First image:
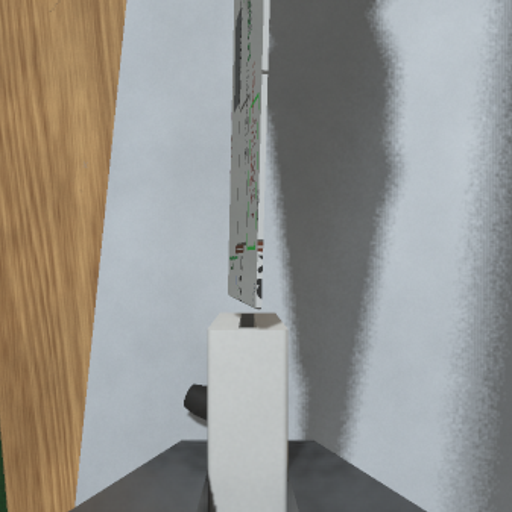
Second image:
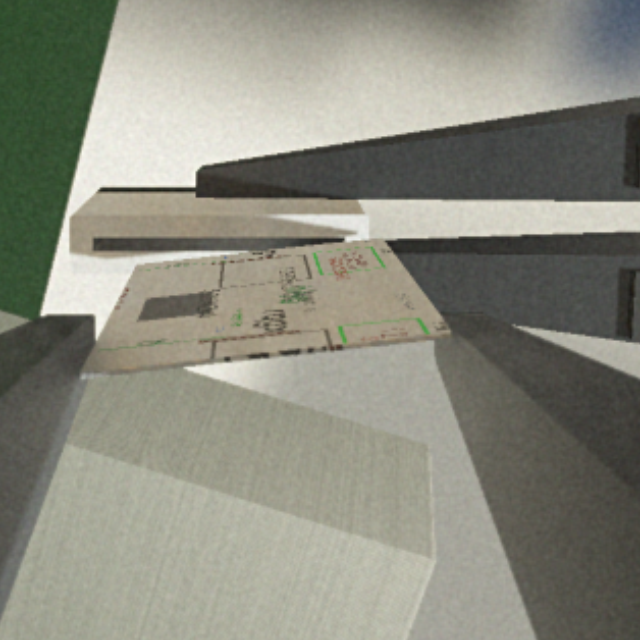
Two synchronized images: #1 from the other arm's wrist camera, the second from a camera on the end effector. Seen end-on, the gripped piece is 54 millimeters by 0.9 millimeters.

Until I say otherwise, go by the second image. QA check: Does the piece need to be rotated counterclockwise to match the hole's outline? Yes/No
No

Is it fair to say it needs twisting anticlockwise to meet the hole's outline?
No

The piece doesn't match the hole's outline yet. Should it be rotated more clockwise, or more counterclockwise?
It should be rotated more clockwise.

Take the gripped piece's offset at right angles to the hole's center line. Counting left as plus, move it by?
9.0 mm

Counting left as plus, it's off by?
-9.0 mm

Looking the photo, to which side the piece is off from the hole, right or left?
Right

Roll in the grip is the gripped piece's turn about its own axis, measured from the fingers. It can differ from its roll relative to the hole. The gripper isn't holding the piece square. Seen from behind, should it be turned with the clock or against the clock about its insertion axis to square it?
It should be turned with the clock.

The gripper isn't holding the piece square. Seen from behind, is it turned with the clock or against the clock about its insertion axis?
It's turned against the clock.

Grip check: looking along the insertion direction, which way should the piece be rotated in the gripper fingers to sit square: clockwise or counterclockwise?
Clockwise

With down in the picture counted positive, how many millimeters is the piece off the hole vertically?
1.1 mm

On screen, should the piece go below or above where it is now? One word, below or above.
above
